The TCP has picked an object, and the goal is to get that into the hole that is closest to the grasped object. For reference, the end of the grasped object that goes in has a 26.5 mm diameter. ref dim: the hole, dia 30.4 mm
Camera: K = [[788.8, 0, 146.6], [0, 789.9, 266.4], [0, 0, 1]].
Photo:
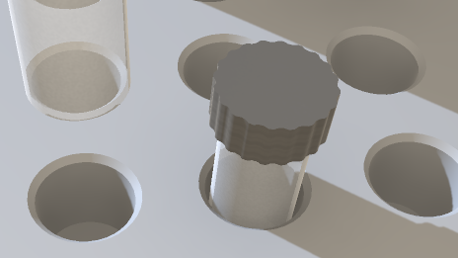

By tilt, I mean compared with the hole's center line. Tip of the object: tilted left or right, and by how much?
Right by 2°
